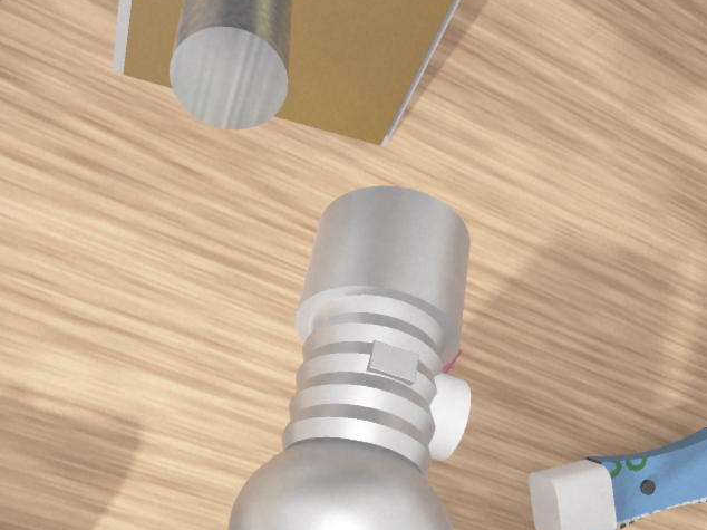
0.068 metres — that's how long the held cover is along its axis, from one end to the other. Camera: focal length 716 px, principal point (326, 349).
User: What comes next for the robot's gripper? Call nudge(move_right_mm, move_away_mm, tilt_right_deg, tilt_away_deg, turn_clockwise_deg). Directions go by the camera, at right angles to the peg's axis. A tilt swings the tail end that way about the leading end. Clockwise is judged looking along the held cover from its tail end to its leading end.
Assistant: nudge(-23.8, -25.1, 10, -4, 0)
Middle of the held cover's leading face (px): (393, 239)
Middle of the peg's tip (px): (229, 81)
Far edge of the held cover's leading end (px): (387, 284)
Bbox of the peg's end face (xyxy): [169, 26, 287, 129]
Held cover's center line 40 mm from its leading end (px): (351, 475)
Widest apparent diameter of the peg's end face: 120 px
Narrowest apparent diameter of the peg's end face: 100 px
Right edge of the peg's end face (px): (287, 82)
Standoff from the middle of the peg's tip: 4 mm
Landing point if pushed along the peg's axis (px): (391, 219)
